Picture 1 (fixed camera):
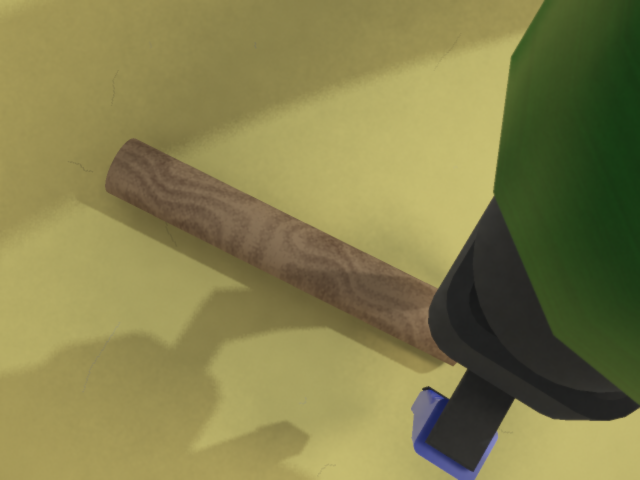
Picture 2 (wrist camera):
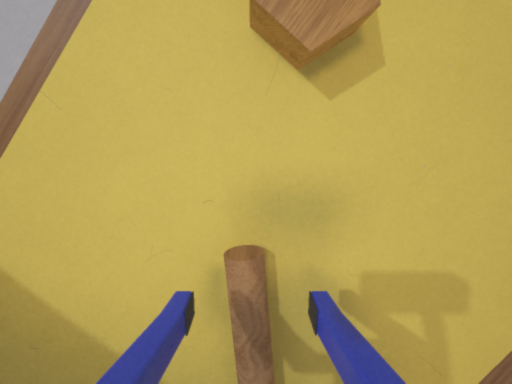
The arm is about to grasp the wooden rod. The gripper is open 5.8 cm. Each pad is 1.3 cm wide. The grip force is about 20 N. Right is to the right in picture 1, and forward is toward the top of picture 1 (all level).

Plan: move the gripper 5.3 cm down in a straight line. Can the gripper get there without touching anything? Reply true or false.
true
